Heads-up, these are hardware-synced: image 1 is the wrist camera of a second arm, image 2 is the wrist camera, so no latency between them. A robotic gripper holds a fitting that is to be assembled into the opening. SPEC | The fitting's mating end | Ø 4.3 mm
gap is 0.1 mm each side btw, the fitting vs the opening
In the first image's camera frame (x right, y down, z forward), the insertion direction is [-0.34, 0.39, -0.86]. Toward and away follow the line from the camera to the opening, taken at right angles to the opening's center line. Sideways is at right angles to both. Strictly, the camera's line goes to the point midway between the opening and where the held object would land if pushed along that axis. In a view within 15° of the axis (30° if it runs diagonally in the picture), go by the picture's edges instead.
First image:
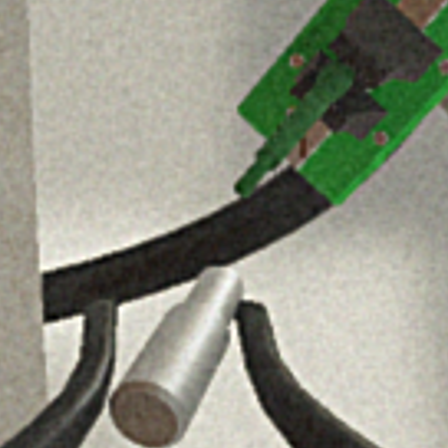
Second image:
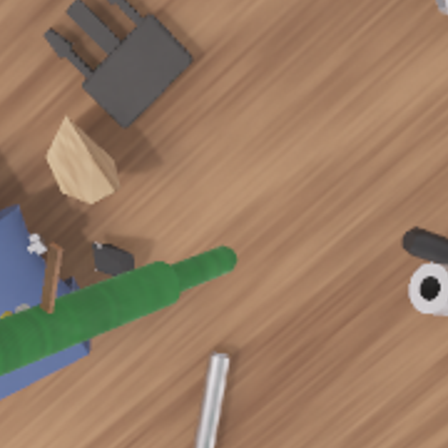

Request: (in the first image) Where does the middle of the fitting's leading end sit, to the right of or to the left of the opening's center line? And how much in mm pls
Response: Left, 7 mm

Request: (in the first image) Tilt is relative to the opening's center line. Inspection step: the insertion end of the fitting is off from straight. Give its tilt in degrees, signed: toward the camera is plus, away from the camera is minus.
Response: -19.8°

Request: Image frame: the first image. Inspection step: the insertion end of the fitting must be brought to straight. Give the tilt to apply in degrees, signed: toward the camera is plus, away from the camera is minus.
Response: 19.8°

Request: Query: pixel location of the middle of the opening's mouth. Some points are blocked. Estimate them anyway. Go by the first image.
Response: (220, 288)

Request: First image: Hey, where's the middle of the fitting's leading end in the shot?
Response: (239, 191)

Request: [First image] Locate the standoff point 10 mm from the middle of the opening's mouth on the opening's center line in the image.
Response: (233, 265)

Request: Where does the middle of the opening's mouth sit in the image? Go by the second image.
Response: (429, 288)

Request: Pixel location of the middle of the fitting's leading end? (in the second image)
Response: (229, 257)

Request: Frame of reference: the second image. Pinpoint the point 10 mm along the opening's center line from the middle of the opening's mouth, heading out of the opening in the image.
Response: (395, 283)

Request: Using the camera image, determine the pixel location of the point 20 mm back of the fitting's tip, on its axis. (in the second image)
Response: (136, 293)

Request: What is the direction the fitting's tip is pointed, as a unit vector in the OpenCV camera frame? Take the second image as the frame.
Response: [0.62, -0.35, 0.71]

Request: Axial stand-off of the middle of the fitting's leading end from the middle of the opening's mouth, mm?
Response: 43 mm

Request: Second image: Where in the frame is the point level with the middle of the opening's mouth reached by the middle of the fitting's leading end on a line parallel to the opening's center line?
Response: (398, 280)

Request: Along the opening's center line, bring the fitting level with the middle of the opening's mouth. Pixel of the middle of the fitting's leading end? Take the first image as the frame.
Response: (186, 271)

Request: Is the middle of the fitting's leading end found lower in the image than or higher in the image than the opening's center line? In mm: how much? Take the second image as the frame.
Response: Higher, 1 mm

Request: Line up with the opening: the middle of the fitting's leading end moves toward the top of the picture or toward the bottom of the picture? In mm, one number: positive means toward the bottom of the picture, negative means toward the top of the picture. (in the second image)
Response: +1

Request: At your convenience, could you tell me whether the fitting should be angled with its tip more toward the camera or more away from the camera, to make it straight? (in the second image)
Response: Toward
